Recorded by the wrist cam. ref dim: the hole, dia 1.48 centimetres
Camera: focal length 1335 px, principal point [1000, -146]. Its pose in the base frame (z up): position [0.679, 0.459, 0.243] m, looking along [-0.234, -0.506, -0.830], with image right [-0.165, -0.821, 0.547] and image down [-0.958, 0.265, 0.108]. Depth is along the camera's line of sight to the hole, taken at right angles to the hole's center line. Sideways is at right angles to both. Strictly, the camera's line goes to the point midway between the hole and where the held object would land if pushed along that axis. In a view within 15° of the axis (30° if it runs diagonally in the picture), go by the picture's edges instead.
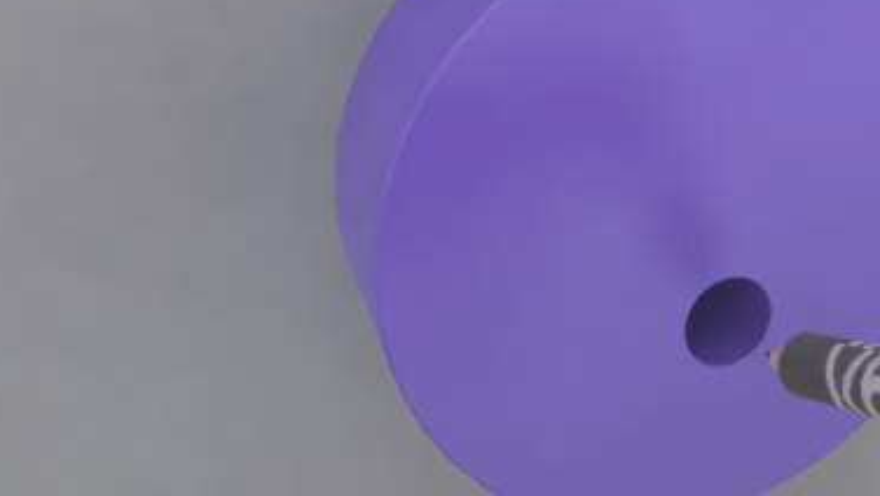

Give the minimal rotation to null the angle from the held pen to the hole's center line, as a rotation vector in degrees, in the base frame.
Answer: [-8, -15, 0]
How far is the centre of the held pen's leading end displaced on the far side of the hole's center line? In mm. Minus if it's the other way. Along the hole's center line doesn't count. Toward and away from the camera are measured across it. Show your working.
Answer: Leading end at [768, 355], hole at [728, 321]
Gap along the axis ≈ 11.6 mm
Pushed straight in, it lands at [739, 325]
Its miss has a component of 10.1 px away from the camera
Scale that way ≈ 5.18 px/mm
Offset = 10.1 / 5.18 = 1.9 mm
Final answer: +1.9
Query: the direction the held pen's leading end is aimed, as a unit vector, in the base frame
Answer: [-0.26, 0.14, -0.95]
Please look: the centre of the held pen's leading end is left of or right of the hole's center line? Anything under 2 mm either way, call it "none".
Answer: none
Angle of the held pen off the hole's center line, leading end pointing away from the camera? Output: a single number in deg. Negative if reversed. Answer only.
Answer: +11
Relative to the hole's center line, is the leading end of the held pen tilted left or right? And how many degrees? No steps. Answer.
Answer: Left, 14 deg
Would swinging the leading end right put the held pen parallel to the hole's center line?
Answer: Yes
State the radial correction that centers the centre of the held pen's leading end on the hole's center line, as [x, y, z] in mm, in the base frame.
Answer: [1.4, 1.5, 0.0]
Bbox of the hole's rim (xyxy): [684, 277, 770, 366]
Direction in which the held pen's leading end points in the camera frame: [-0.59, 0.19, 0.78]
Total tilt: 17 deg
